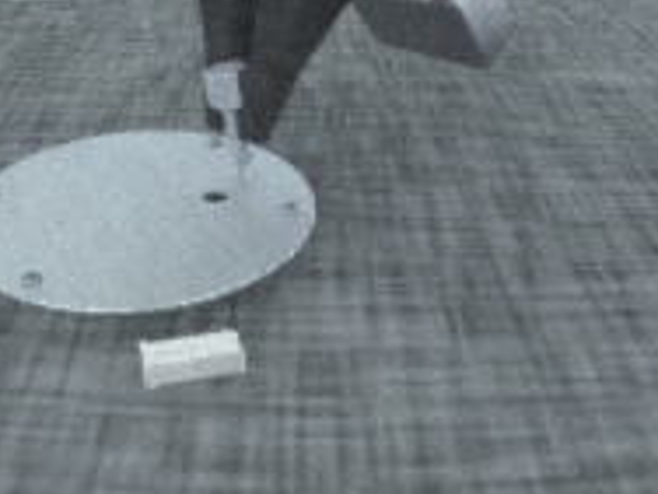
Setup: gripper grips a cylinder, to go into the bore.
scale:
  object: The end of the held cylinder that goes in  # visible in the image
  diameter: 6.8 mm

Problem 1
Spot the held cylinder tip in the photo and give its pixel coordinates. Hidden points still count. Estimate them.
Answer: (245, 182)

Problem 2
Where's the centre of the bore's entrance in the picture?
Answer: (215, 196)

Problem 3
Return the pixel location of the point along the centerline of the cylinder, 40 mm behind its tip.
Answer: (226, 71)

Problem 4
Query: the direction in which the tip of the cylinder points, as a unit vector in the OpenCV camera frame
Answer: [0.14, 0.86, 0.49]

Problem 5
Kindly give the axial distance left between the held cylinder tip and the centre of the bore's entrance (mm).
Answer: 0 mm

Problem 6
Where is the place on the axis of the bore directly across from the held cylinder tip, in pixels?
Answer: (215, 195)

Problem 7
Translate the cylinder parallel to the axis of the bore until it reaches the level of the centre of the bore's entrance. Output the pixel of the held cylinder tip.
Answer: (245, 183)

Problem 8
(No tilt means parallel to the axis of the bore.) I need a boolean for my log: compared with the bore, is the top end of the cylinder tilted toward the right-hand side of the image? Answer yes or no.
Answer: no

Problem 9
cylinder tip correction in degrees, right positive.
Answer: -8

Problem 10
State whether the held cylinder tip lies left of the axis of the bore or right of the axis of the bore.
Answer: Right

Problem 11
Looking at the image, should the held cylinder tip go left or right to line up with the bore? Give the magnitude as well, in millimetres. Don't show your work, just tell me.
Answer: Left, 10 mm

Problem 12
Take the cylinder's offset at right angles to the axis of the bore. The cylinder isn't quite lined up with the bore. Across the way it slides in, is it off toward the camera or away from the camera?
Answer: away
